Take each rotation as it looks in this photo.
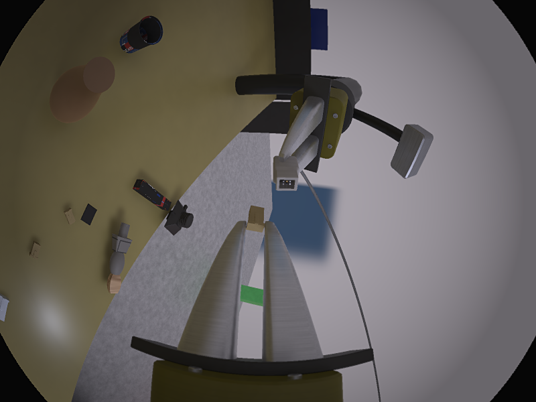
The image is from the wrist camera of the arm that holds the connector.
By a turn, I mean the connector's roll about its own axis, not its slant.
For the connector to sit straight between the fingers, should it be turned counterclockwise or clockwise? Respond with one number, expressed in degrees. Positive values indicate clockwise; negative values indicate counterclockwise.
-15
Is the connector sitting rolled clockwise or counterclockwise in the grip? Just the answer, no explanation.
Clockwise
